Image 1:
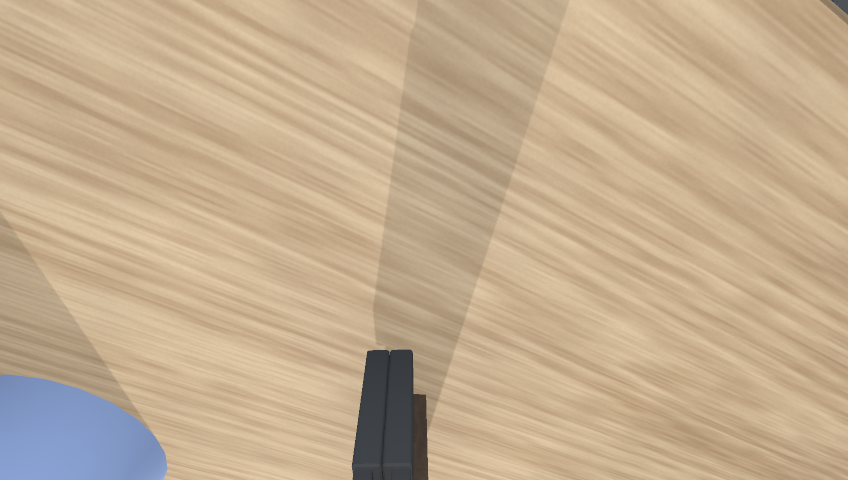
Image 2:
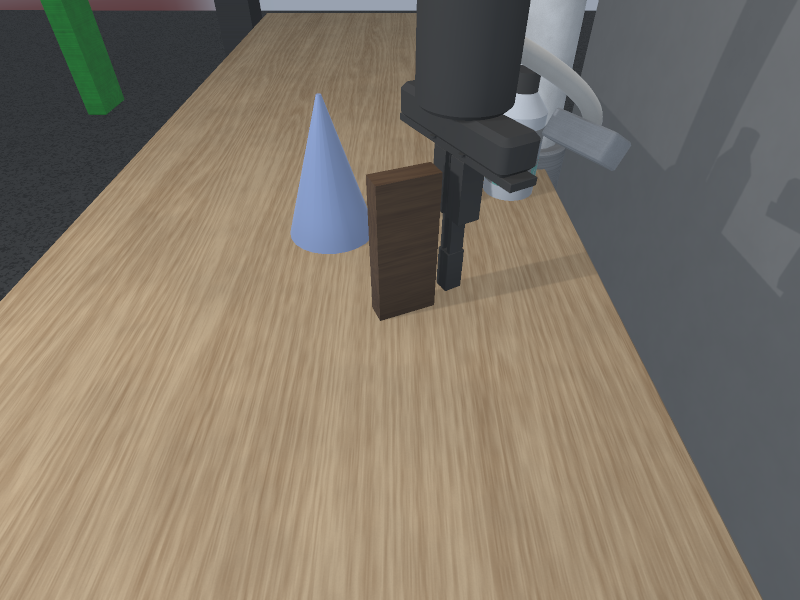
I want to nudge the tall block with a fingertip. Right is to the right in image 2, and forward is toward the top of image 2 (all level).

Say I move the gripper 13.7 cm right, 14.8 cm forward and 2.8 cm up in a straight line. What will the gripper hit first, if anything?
Nothing
